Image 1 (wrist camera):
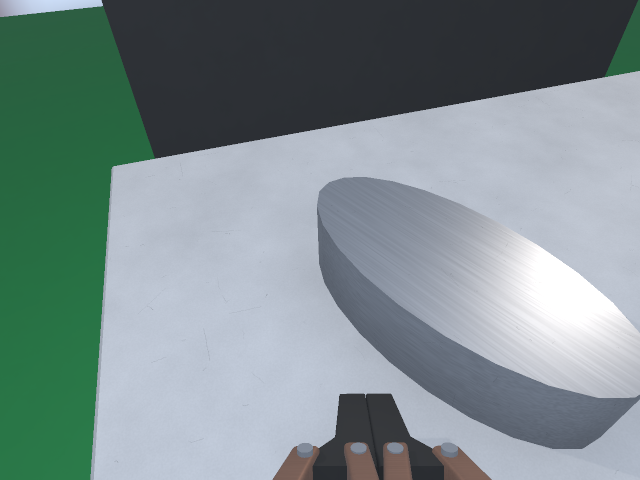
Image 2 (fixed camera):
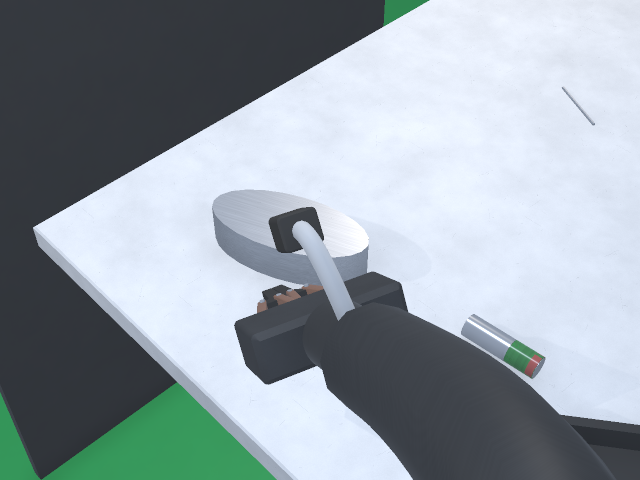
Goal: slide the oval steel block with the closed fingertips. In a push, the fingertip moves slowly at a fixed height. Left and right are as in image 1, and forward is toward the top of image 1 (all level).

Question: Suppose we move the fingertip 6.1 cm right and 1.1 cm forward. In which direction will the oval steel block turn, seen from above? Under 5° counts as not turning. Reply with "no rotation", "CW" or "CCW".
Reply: CCW

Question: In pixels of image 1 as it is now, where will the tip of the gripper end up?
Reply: (523, 380)

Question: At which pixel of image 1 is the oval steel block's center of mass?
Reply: (444, 291)

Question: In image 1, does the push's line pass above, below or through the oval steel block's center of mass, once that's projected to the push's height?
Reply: Below it

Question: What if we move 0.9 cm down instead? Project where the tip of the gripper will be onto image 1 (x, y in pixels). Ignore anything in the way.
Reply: (364, 420)

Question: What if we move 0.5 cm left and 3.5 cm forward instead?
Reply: (347, 329)
